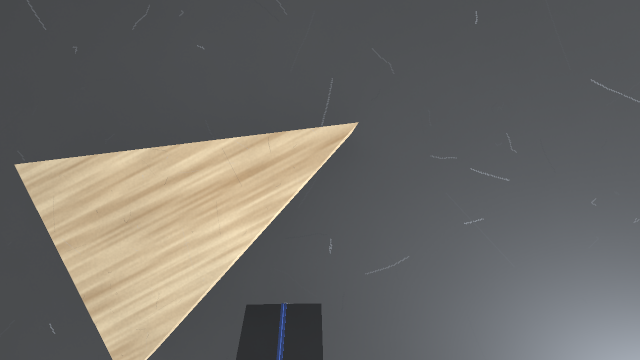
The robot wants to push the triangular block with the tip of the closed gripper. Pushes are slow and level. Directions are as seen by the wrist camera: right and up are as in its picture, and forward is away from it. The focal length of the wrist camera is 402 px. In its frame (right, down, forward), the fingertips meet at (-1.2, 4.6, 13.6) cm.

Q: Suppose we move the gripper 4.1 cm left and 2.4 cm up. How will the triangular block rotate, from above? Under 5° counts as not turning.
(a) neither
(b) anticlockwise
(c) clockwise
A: c
